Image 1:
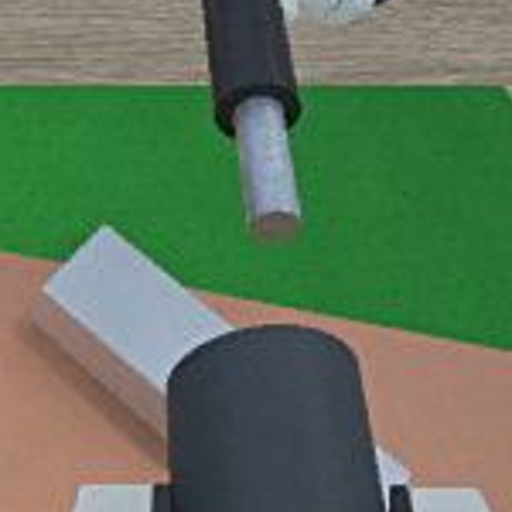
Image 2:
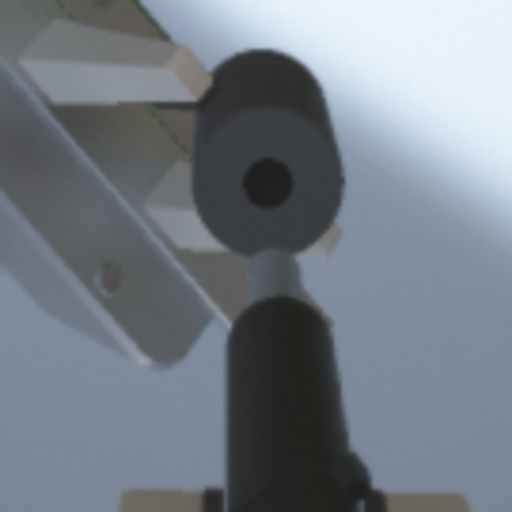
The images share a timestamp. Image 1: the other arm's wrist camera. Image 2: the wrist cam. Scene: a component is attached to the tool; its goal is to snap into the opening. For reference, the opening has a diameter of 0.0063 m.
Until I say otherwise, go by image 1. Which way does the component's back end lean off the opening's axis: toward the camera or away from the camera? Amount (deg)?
0 degrees

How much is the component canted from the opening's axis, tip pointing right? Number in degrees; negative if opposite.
1

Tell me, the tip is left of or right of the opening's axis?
right

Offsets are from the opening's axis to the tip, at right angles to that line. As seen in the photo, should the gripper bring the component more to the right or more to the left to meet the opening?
It should bring it more to the left.

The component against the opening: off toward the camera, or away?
toward the camera

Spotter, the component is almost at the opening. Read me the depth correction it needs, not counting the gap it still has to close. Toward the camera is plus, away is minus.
-2.0 mm
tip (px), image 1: (275,226)
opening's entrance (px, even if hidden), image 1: (262,376)
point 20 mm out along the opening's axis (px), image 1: (242,193)
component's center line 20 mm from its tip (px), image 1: (252,79)
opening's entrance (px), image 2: (268,183)
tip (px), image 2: (274,273)
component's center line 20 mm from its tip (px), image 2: (282,383)
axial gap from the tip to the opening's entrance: 14.2 mm
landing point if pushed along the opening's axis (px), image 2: (268,214)
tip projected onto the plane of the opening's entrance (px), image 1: (293,361)

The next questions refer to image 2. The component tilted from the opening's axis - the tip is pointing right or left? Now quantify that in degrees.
0 degrees
